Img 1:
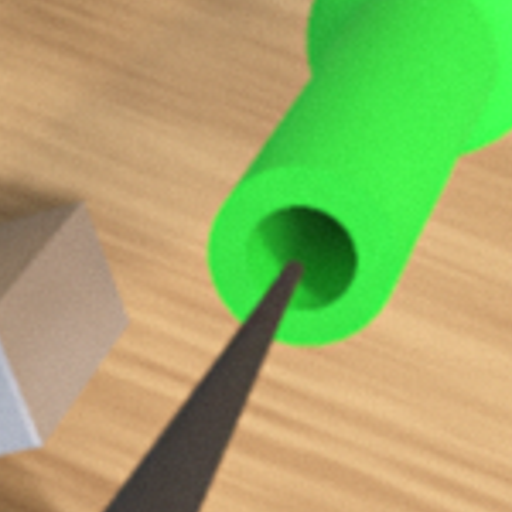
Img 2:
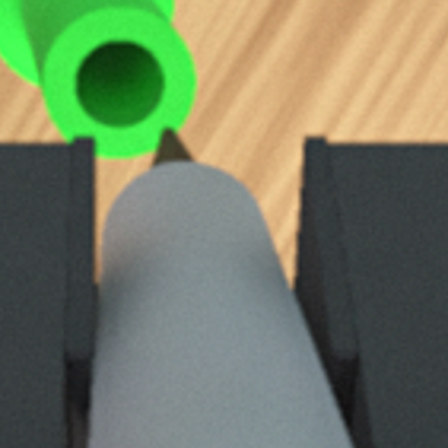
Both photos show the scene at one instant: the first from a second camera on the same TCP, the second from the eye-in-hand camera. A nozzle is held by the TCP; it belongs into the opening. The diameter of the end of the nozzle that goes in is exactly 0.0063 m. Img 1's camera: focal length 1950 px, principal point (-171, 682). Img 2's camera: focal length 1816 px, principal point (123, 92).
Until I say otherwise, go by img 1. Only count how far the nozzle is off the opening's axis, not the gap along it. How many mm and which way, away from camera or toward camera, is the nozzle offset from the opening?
4 mm toward the camera.

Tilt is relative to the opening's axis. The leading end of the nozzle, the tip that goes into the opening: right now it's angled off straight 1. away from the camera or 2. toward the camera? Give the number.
2

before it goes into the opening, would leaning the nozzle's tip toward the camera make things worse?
yes
